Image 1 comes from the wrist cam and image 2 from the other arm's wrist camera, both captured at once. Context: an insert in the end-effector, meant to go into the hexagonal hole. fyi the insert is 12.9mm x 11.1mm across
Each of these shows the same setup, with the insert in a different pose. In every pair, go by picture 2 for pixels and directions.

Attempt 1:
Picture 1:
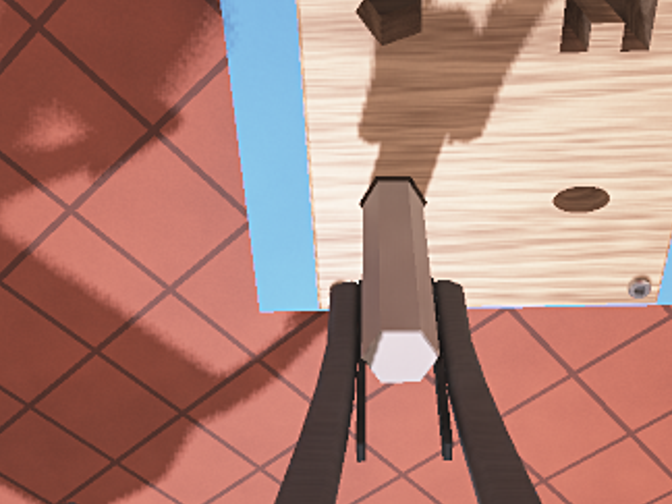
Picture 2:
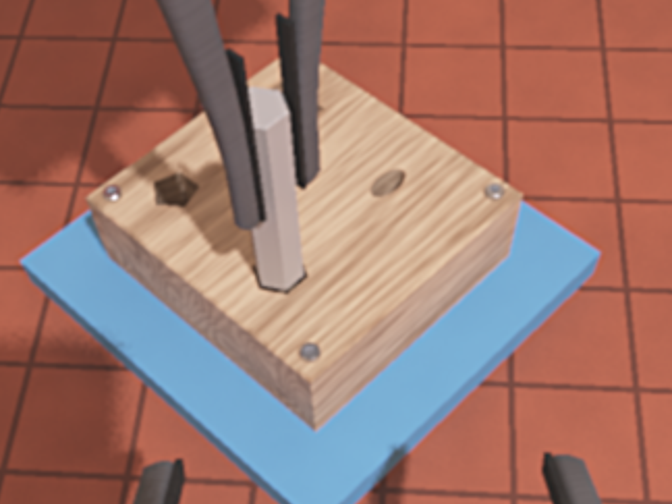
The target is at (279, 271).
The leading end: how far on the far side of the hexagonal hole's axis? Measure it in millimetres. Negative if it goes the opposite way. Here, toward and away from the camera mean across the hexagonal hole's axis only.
0
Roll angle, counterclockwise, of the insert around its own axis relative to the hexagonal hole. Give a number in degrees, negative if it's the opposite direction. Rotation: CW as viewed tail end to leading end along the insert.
0
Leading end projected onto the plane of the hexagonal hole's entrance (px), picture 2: (279, 271)

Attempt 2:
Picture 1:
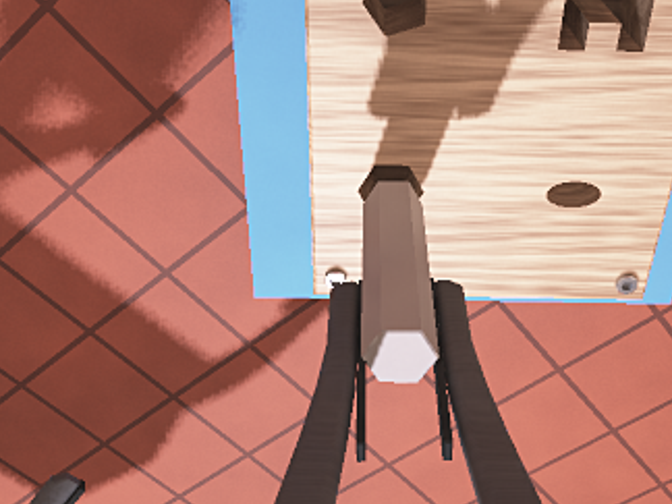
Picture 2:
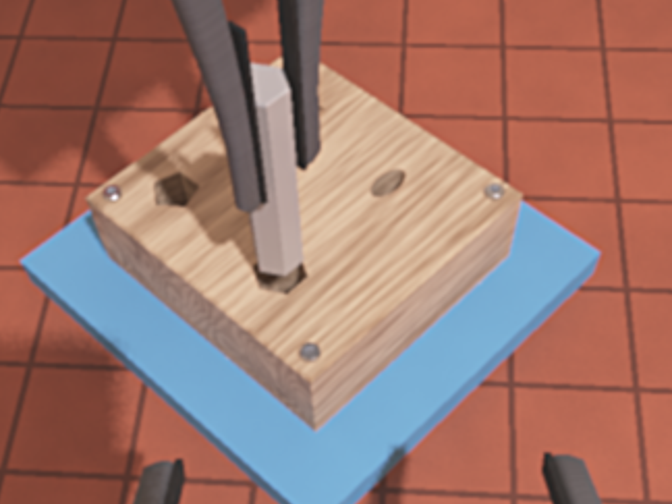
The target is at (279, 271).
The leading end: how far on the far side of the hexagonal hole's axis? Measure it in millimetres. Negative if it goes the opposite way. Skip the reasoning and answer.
0
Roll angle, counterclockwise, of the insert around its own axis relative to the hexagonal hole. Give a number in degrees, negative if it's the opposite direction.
0
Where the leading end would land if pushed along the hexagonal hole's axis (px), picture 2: (280, 271)

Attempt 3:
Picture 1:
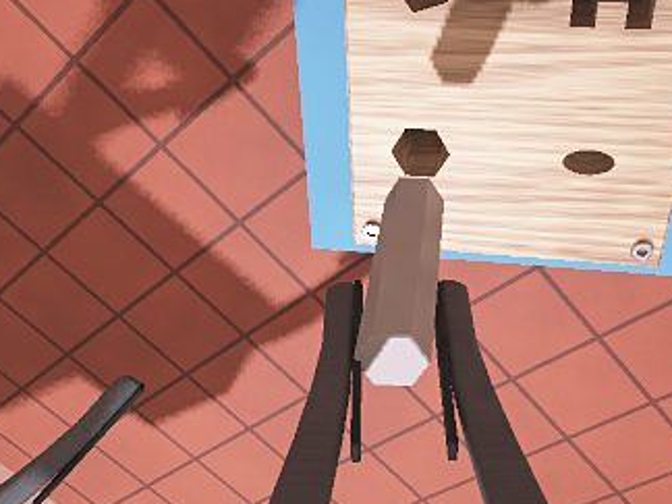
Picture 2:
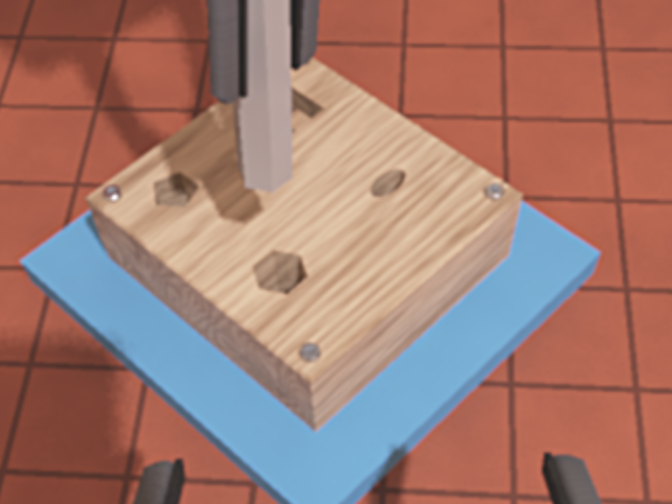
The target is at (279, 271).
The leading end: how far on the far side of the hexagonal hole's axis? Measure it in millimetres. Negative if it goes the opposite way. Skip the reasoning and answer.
4
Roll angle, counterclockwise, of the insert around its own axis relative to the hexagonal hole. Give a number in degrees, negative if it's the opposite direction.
1
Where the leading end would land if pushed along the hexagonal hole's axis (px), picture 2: (276, 259)

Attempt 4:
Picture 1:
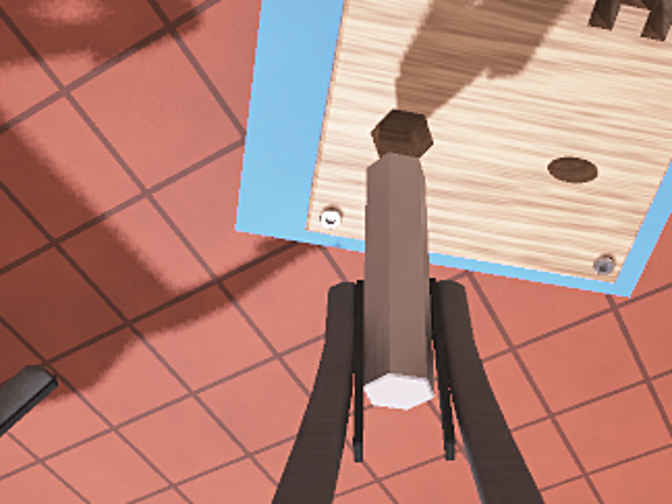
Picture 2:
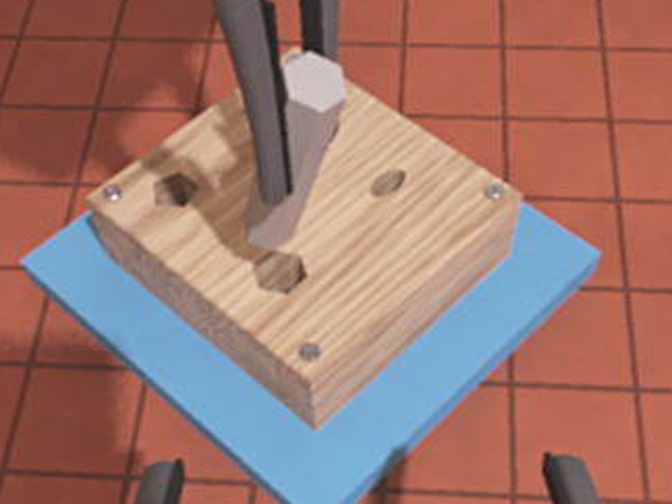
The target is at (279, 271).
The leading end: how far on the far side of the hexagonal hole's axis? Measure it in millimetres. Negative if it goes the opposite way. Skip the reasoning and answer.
-1
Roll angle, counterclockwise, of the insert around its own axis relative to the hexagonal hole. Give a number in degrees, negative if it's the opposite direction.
-4
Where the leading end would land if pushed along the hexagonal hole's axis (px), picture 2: (274, 276)

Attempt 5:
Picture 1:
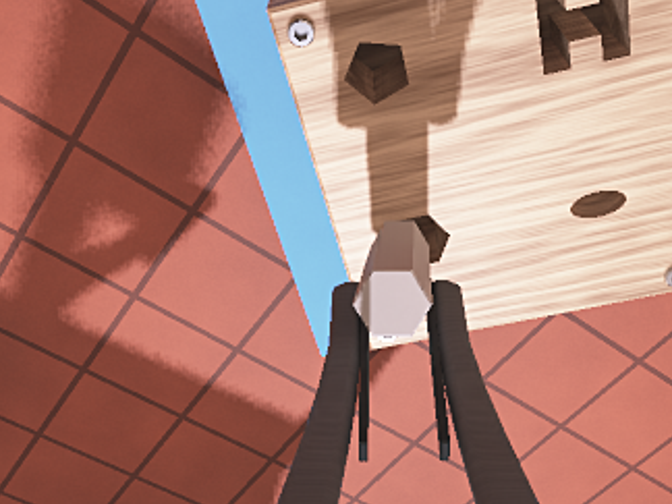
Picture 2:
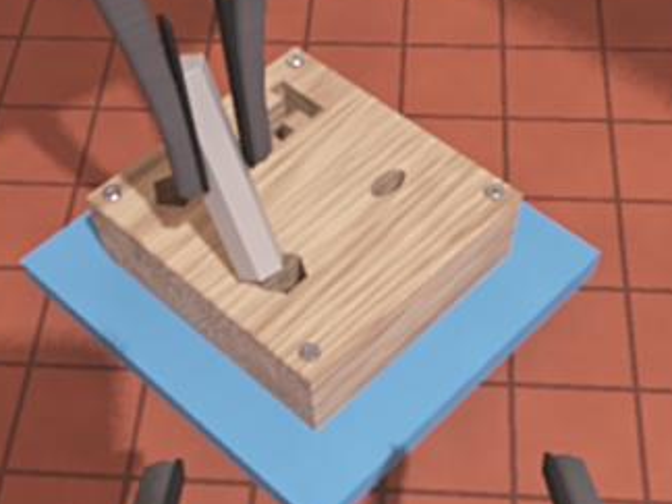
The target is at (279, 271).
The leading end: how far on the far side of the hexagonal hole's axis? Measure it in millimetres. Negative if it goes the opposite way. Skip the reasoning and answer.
-1
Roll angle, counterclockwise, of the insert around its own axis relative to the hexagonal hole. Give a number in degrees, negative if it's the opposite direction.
-12
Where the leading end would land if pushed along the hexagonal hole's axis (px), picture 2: (263, 276)

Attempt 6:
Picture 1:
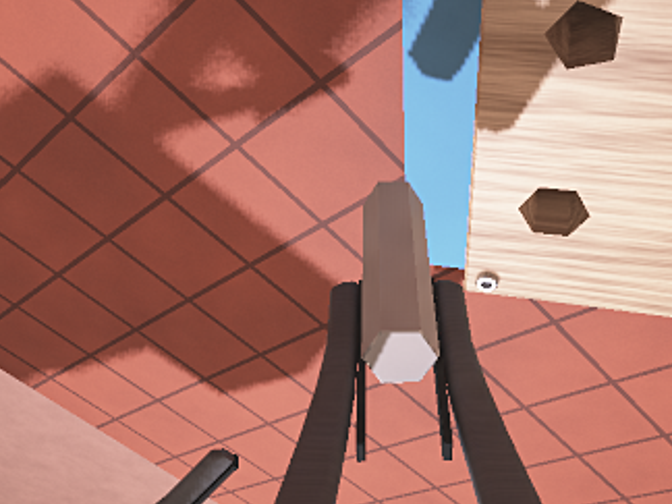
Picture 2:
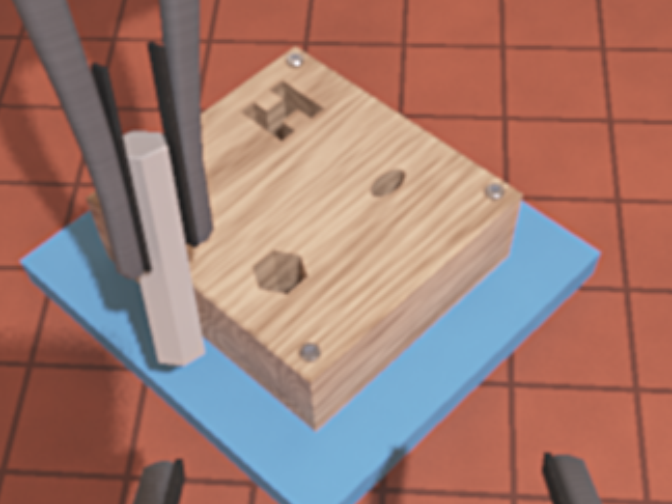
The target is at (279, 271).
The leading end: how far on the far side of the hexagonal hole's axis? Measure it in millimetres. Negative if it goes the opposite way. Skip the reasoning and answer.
-19
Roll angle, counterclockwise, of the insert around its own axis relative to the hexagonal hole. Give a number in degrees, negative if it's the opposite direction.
0
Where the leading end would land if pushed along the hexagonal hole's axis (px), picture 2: (181, 355)
